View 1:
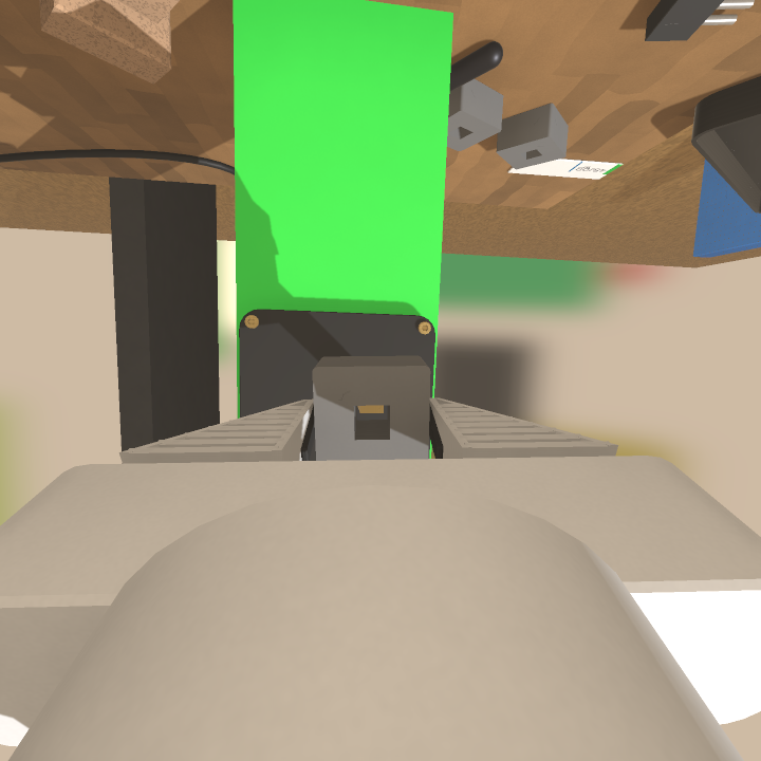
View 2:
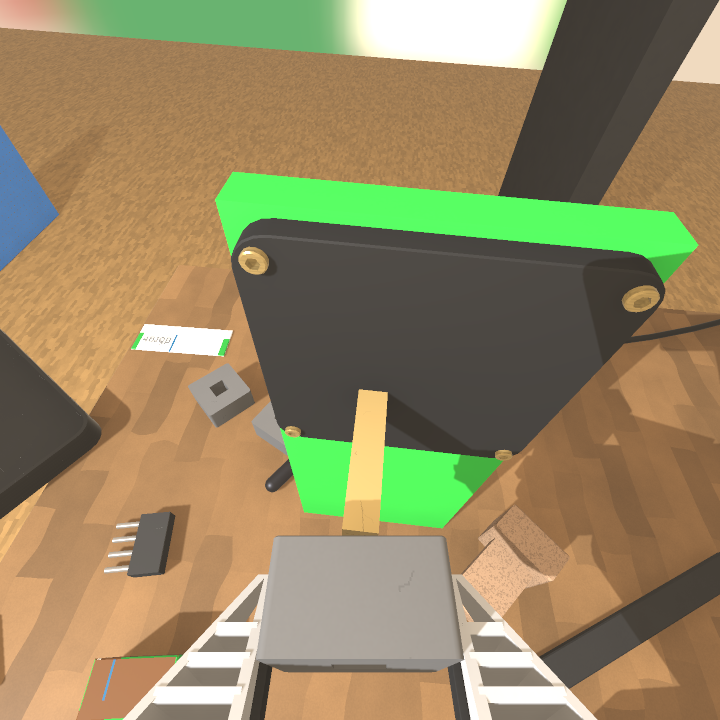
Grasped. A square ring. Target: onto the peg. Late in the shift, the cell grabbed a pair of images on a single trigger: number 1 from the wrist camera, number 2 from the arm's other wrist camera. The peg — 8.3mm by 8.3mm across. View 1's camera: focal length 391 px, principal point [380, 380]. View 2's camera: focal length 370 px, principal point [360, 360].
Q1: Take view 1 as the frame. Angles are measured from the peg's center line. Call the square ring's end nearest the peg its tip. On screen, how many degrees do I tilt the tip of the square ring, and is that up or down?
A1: 6°, down

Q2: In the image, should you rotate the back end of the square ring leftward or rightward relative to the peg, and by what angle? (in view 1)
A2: Rightward, 6°

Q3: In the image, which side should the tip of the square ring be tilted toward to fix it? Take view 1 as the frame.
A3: Left

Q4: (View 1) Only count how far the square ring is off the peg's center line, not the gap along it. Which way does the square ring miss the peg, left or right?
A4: left

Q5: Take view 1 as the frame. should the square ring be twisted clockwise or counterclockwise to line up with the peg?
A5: clockwise
